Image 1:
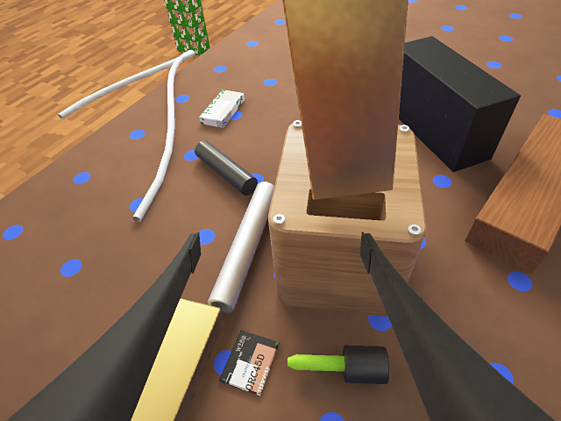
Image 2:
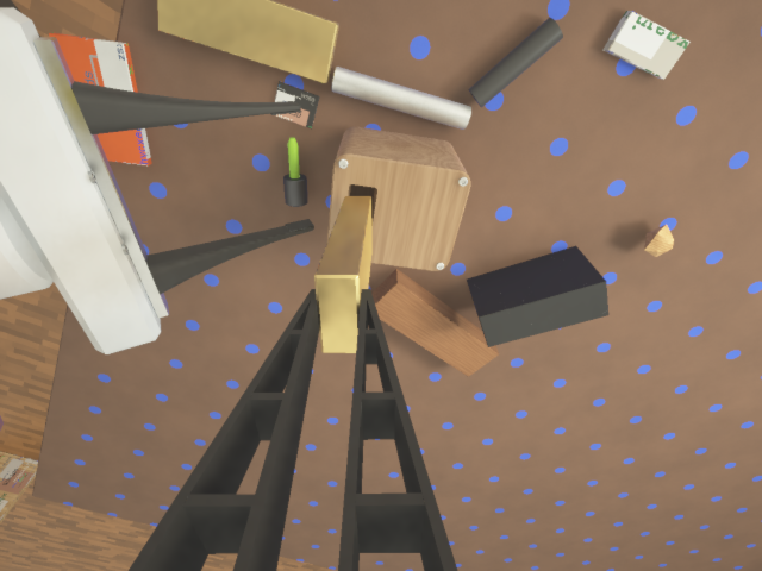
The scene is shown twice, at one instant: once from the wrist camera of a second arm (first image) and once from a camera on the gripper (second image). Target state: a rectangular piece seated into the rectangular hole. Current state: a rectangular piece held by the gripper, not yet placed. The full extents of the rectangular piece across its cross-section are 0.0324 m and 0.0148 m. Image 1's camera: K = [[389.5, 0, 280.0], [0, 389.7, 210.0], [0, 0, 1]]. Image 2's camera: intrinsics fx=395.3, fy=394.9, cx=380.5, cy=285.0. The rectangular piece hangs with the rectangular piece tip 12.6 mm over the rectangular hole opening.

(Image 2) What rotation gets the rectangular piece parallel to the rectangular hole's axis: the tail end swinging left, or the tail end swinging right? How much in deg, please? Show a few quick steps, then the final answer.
Tip at (359, 223)
50 mm back along its center line: (351, 259)
If it were straight, that would be at (354, 270)
The difference has a component of 3.9 px left
At about 2.18 px/mm, that's 3.9 / 2.18 = 1.8 mm
Its tail end leans asin(1.8 / 50) = 2° that way, so its tip points right
Answer: 2 deg right
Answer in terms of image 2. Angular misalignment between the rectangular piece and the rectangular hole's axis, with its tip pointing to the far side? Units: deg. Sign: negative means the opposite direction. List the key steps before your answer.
If it were straight, the rectangular piece would be seen about 25° from end-on
It's seen about 19° from end-on
Its tail end leans 25 - 19 = 6° to the near side, so its tip points to the far side
Answer: +6
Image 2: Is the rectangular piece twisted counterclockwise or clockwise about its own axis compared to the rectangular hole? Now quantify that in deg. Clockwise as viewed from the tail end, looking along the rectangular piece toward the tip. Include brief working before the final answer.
Across its tip, its midline runs from (347, 223) to (370, 223)
Matched to the rectangular hole, that would run from (347, 222) to (370, 225)
So it's rolled about 9° counterclockwise
Answer: 9 deg counterclockwise
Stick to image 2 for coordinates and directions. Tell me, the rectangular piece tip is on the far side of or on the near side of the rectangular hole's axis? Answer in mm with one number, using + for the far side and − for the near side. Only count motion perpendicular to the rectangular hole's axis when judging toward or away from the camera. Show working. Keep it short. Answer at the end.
Image 2: tip at (359, 223), rectangular hole at (360, 213)
Image 1: tip at (350, 183), rectangular hole at (346, 203)
Let g be the gap along the axis, d the offset away from image 2's camera, and s the offset to the right in image 2
s ≈ 0.0 mm
In image 2 it looks 5.9 mm out along the axis: 0.41 g + 0.91 d = 5.9
In image 1 it looks 8.6 mm out along the axis: 0.68 g + 0.05 d + 0.74 s = 8.6
Solving: g = 12.6 mm, d = 0.8 mm
Answer: +0.8
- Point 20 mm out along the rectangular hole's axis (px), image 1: (349, 170)
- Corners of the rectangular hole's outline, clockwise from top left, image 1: (309, 187), (385, 192), (386, 221), (305, 214)
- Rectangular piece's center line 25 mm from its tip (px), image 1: (348, 137)
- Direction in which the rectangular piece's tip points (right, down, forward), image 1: [0.16, 0.64, 0.75]
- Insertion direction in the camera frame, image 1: [0.05, 0.66, 0.75]
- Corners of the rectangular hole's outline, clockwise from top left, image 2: (349, 183), (378, 188), (370, 240), (343, 237)
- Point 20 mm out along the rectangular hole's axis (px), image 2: (358, 228)
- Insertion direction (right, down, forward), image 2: [0.00, -0.56, 0.83]
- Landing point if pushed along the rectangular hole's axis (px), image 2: (360, 214)
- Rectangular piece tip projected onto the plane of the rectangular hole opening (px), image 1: (347, 203)
